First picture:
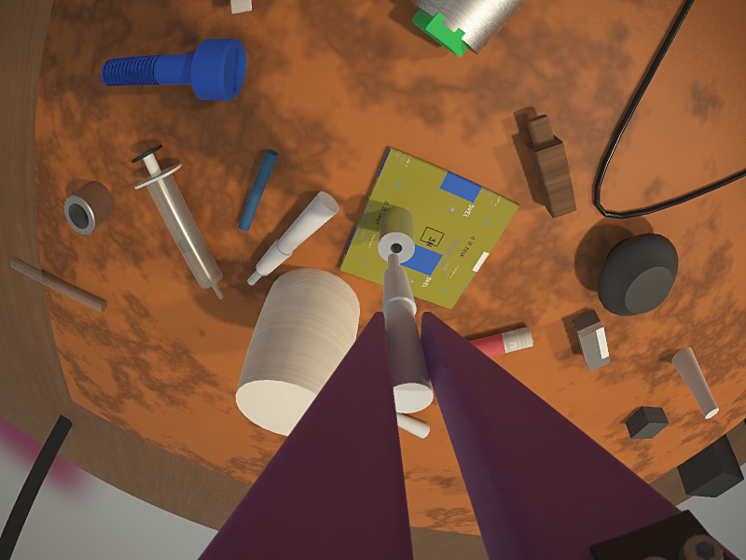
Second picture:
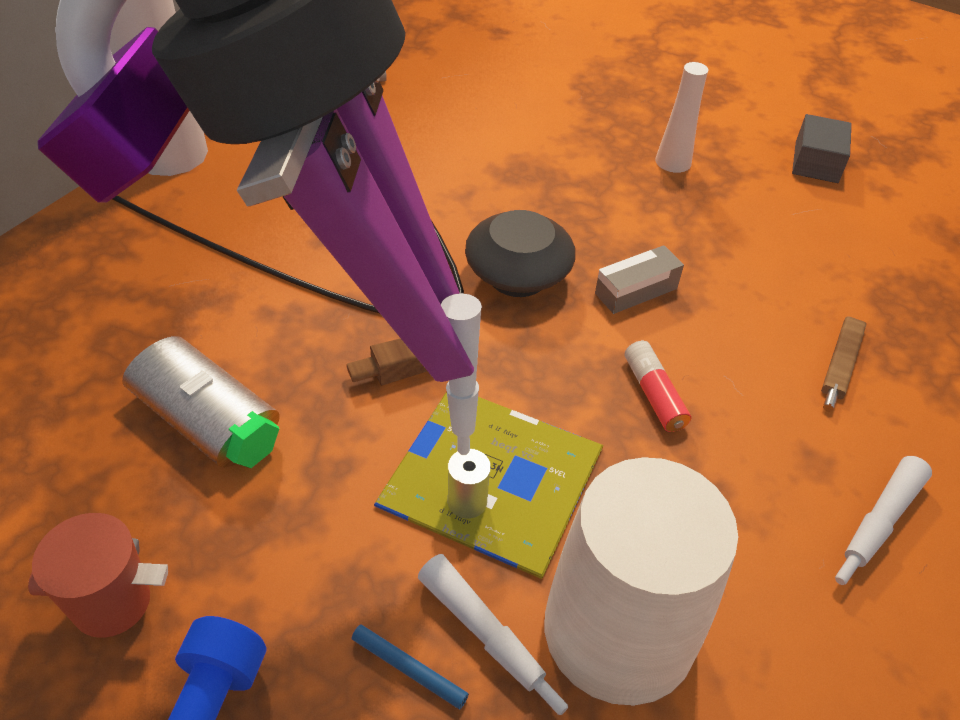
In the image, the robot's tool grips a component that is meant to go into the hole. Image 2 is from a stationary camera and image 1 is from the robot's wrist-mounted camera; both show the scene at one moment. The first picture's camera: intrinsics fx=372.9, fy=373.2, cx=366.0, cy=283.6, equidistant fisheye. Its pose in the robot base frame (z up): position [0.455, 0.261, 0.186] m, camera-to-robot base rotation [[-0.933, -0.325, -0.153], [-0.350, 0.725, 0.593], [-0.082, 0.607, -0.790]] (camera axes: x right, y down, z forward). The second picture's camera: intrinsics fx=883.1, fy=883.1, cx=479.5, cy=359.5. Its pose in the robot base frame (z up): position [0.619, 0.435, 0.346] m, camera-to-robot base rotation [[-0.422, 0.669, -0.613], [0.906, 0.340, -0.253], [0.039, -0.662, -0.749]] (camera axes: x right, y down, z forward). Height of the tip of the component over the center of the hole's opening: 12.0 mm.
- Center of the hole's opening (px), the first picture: (396, 248)
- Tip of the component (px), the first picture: (393, 257)
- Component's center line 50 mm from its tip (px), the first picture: (401, 331)
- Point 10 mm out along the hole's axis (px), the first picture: (396, 259)
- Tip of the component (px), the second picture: (463, 451)
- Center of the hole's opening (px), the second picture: (469, 466)
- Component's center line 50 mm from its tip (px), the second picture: (462, 365)
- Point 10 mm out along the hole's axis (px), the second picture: (470, 452)
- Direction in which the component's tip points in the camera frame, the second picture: [0.00, 0.72, 0.69]
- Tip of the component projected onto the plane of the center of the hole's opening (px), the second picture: (463, 468)
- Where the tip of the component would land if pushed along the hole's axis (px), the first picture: (393, 243)
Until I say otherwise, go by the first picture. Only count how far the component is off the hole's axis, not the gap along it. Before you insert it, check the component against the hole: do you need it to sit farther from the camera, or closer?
Farther
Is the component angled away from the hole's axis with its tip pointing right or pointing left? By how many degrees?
Left, 5°
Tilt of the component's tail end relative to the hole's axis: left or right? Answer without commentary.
Right
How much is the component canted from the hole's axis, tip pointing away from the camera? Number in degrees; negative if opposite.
3
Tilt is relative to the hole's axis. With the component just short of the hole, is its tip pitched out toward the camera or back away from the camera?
Back away from the camera
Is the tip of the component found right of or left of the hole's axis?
Left
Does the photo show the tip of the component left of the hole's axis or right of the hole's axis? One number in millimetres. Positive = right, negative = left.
-1.3
